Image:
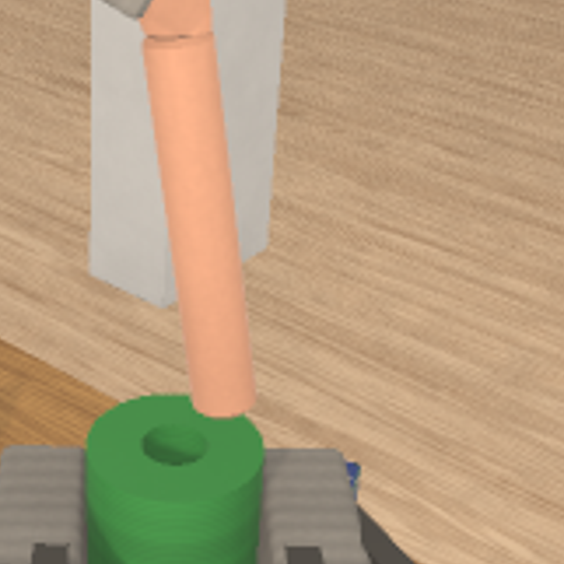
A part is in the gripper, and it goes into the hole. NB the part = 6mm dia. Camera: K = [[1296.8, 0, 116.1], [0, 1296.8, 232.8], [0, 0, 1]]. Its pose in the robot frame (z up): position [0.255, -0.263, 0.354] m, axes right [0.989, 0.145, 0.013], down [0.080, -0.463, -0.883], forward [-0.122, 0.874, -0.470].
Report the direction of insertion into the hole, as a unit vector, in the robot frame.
[0.01, 0.00, -1.00]
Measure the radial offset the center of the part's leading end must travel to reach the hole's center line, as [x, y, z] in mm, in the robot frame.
[-4.6, 0.2, -0.1]
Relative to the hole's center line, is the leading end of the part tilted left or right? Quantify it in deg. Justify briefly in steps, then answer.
Leading end at (225, 404)
30 mm back along its center line: (184, 93)
If it were straight, that would be at (239, 97)
The difference has a component of 54.9 px left
At about 12.33 px/mm, that's 54.9 / 12.33 = 4.5 mm
Its tail end leans asin(4.5 / 30) = 9° that way, so its leading end points right
Final answer: 9° right
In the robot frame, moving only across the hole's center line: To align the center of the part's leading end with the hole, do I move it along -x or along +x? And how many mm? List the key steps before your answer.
Move right ≈ -4.5 mm, along [1.00, 0.07, 0.01]
Move to the far side ≈ 0.5 mm, along [-0.07, 1.00, 0.00]
x: -4.5 × 1.0 + 0.5 × -0.07 = -4.5 mm
Final answer: 4.5 mm -x
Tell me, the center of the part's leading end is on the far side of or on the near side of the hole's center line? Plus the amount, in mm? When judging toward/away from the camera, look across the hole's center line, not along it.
0.5 mm to the near side
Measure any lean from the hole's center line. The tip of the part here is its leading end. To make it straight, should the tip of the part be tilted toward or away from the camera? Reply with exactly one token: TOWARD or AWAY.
AWAY
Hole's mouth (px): (174, 444)
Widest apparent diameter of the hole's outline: 67 px
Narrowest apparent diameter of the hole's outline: 40 px
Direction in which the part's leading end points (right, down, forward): [0.14, 0.90, 0.40]
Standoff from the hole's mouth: 5.2 mm
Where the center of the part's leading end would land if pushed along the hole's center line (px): (223, 450)
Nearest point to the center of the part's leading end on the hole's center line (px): (175, 399)
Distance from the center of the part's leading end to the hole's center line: 4.6 mm
